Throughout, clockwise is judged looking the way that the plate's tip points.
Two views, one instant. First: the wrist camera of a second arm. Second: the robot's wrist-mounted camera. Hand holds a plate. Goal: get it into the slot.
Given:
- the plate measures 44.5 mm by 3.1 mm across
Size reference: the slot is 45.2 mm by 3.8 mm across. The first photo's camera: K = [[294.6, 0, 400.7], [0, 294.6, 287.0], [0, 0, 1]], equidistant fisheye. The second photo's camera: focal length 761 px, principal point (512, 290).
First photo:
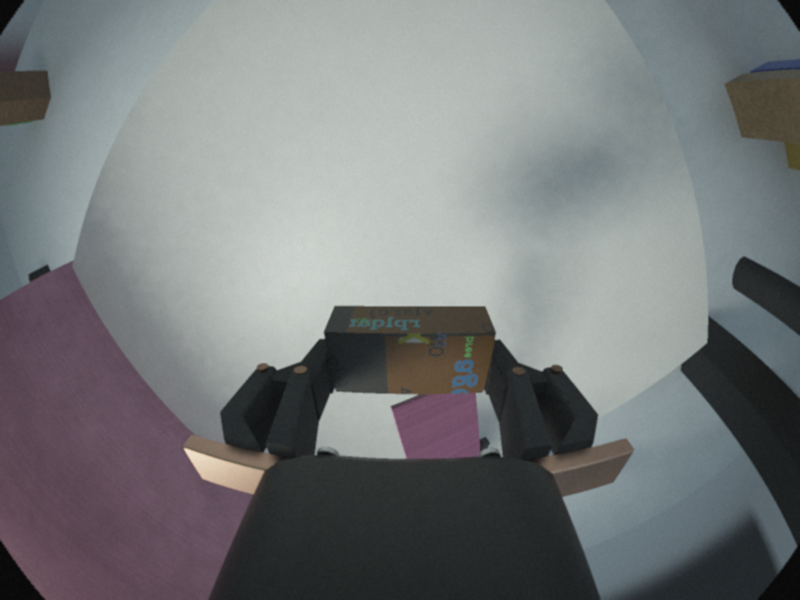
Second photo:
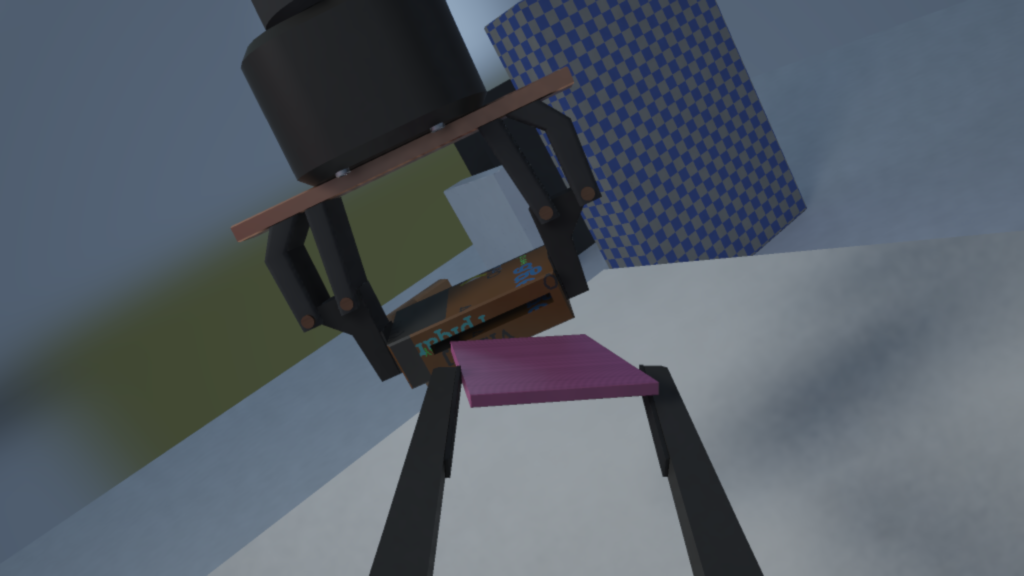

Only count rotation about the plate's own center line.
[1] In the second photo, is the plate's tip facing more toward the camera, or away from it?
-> away
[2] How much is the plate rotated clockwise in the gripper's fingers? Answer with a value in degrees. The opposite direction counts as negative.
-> -2
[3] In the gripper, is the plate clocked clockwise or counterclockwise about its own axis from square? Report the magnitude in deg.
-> 2° counterclockwise
